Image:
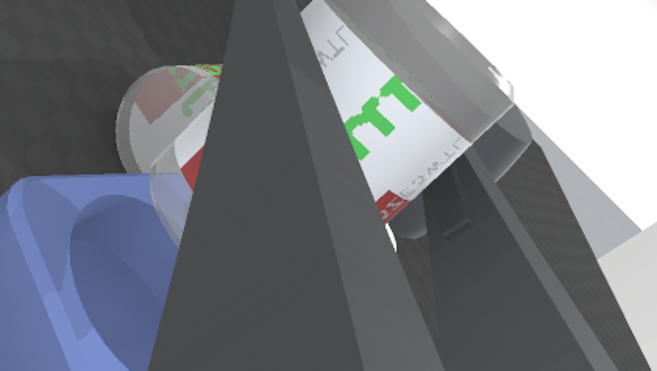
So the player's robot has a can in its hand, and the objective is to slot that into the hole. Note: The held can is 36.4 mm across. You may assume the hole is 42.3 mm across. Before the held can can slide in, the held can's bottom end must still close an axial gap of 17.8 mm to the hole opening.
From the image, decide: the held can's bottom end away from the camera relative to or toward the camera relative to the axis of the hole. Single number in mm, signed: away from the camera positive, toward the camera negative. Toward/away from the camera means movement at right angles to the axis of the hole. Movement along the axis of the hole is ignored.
-2
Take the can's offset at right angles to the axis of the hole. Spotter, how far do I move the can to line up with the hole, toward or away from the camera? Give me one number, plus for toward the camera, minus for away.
-2 mm
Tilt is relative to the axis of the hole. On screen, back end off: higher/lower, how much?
Higher, 5°
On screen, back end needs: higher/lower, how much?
Lower, 5°
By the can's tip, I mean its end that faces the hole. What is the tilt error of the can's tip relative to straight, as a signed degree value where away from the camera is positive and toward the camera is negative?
-10°
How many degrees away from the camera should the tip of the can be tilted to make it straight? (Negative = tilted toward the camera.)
10°
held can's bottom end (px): (215, 239)
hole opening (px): (156, 288)
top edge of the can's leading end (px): (158, 173)
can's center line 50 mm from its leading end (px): (411, 49)
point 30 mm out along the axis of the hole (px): (265, 200)
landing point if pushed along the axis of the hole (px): (152, 290)
